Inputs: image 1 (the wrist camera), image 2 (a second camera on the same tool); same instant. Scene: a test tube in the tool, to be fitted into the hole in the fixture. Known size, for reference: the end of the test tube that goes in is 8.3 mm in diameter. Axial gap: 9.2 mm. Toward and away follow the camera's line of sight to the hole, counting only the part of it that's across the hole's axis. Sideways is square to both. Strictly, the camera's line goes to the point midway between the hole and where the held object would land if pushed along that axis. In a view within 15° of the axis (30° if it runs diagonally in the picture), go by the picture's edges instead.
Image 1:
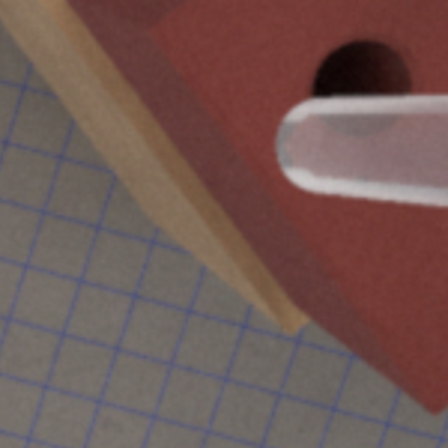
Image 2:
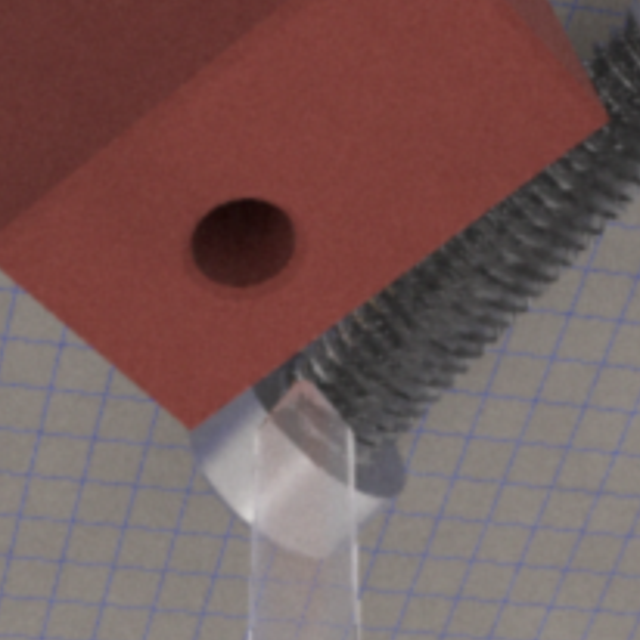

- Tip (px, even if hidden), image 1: (295, 144)
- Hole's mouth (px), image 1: (364, 90)
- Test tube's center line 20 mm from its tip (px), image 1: (375, 147)
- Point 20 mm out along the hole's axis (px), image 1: (444, 123)
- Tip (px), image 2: (304, 390)
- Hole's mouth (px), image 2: (244, 248)
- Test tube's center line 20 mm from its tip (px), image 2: (304, 540)
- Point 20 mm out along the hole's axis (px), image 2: (278, 385)
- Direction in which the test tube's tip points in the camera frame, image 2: [0.00, -0.60, 0.80]
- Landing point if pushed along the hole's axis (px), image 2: (288, 328)
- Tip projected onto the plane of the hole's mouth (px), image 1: (265, 127)

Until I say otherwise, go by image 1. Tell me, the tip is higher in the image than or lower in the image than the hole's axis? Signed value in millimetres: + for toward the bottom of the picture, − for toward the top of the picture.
+7.2

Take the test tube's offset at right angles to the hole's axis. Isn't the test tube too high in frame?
No

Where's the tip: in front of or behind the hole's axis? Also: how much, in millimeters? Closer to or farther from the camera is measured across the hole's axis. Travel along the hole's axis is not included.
6.7 mm in front

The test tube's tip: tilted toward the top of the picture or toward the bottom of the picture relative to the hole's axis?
Down

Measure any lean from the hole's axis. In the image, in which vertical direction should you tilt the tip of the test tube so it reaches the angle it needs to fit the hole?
Up
